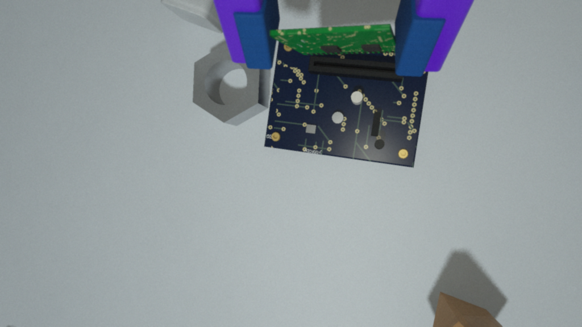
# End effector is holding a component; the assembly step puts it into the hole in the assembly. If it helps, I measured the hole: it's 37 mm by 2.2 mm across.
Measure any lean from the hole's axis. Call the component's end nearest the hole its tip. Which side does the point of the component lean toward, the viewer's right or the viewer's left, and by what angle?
The viewer's right, 8°
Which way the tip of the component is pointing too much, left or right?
It points too much to the right.
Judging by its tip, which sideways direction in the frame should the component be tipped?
Left
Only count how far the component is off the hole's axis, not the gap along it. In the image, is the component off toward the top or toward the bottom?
Top
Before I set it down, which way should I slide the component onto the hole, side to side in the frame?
Right
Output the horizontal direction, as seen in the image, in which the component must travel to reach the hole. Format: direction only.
right
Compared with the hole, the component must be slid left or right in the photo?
Right
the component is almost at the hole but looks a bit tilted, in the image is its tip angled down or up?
its tip is angled up.
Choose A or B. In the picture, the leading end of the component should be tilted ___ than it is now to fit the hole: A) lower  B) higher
A
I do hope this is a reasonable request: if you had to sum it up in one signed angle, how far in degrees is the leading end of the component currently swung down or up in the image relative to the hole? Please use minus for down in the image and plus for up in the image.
+6°
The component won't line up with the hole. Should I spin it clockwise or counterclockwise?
Spin it 5° clockwise.
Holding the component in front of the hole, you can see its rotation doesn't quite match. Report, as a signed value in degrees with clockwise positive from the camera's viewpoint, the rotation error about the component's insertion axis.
-5 degrees
